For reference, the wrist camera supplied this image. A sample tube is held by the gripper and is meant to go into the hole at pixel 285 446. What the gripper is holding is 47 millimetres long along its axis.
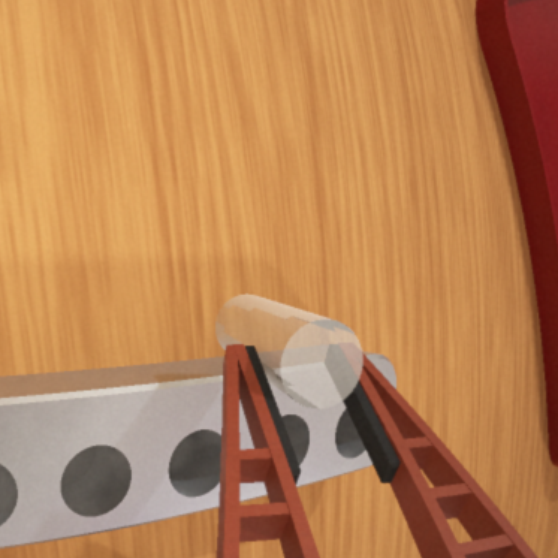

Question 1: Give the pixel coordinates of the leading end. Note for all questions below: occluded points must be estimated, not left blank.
[244, 325]
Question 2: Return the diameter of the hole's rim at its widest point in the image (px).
66 px
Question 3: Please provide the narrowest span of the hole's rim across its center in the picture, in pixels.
46 px
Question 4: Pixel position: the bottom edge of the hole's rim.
[274, 477]
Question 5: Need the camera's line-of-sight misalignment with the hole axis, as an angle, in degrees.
43.9 degrees
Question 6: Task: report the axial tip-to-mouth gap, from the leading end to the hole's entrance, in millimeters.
8.6 mm
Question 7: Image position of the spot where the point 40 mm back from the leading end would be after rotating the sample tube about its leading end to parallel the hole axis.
[375, 349]
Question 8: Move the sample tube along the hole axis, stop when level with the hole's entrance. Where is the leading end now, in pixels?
[223, 321]
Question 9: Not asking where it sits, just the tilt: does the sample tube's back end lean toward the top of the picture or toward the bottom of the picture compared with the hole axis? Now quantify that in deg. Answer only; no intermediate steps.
down, 7.5 degrees
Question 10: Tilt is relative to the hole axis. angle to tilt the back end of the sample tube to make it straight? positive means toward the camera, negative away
-19.7°
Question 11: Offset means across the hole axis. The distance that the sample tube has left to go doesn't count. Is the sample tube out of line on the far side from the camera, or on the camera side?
On the camera side, 32.1 mm.
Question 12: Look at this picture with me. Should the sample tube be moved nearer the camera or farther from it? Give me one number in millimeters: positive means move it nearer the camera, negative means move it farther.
-32.1 mm
